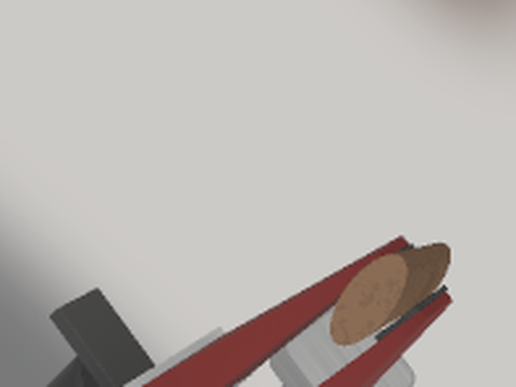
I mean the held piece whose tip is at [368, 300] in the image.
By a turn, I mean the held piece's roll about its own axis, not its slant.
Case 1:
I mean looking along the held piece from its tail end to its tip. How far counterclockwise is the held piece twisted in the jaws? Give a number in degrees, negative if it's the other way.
-16
